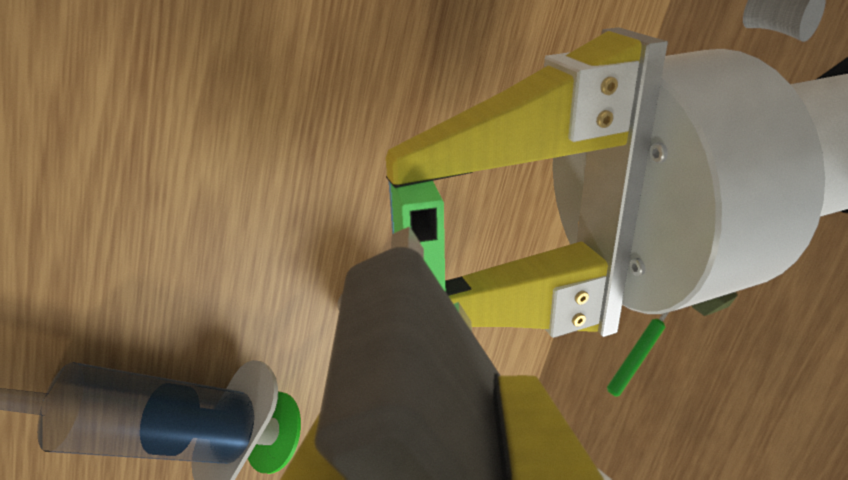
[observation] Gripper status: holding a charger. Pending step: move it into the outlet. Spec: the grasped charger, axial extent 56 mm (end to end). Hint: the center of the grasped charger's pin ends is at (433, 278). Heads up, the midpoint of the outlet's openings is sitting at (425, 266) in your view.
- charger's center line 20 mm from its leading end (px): (434, 343)
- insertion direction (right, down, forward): [-0.19, -0.50, 0.84]
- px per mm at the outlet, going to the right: 4.3
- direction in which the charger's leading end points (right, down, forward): [0.00, -0.55, 0.84]
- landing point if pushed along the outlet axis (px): (424, 253)
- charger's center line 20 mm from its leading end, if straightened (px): (455, 338)

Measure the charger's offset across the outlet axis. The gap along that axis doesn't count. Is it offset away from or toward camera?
Toward

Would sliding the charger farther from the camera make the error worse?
No

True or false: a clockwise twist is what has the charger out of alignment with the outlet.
False

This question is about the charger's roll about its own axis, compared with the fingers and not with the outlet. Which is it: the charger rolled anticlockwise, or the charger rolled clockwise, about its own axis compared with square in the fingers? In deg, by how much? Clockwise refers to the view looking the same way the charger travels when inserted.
27° anticlockwise

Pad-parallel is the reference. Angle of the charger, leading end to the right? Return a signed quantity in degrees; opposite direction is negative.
0
